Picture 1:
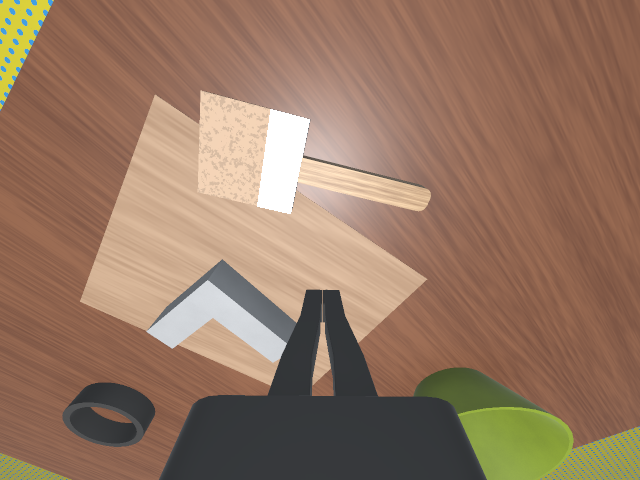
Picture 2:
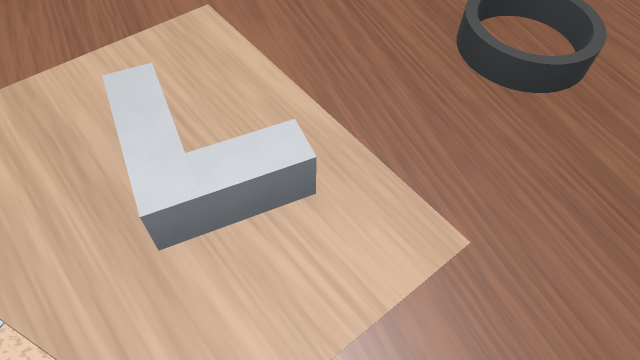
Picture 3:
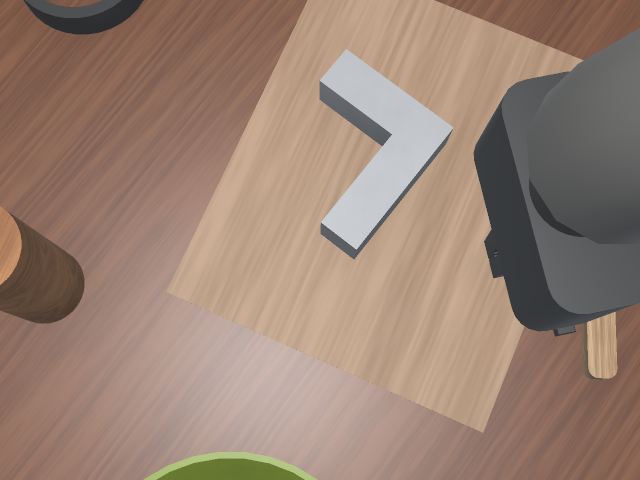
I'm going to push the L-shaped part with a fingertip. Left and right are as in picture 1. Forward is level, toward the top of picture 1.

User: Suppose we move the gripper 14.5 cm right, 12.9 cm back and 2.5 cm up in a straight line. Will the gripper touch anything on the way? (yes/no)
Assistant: no
